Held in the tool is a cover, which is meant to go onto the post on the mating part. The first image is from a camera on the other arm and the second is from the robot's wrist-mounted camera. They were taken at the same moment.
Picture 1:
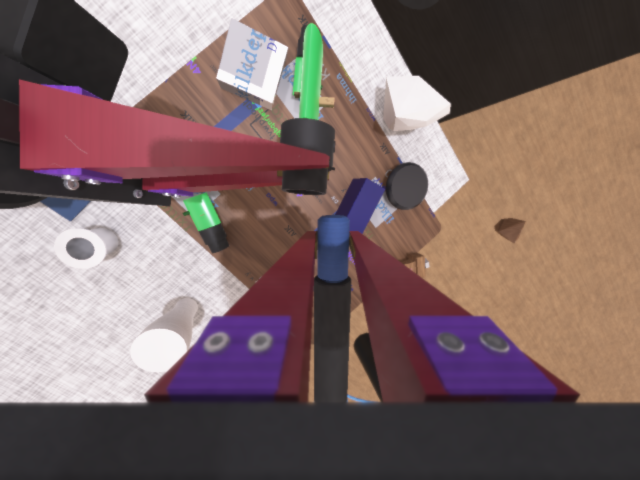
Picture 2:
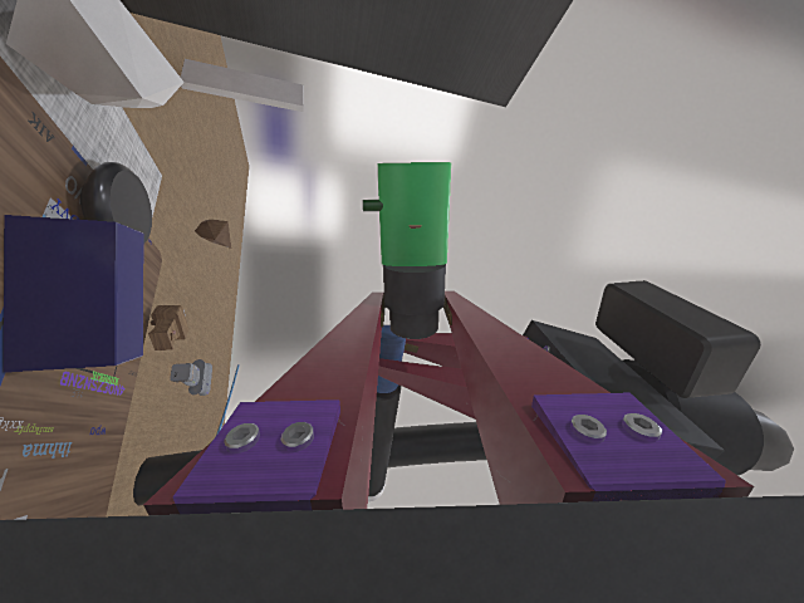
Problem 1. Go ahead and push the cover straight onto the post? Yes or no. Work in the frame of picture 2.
No. Swing the cover's tail end 9° right and 3° towards the camera, pivoting on its leading end. Shift the cover 11.2 mm left and 13.7 mm away from the camera. Then push it straight on.
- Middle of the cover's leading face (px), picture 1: (304, 192)
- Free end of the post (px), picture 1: (333, 216)
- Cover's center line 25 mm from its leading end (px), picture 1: (307, 139)
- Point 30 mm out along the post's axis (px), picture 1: (334, 157)
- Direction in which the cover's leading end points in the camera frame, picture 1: [-0.07, 1.00, 0.06]
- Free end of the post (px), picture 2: (389, 331)
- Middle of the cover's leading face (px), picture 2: (414, 327)
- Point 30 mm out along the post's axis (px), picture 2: (397, 277)
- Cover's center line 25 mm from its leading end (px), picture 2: (414, 273)
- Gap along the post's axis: 12.8 mm
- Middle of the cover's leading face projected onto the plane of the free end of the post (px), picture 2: (410, 350)
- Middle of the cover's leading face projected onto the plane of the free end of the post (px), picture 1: (304, 218)
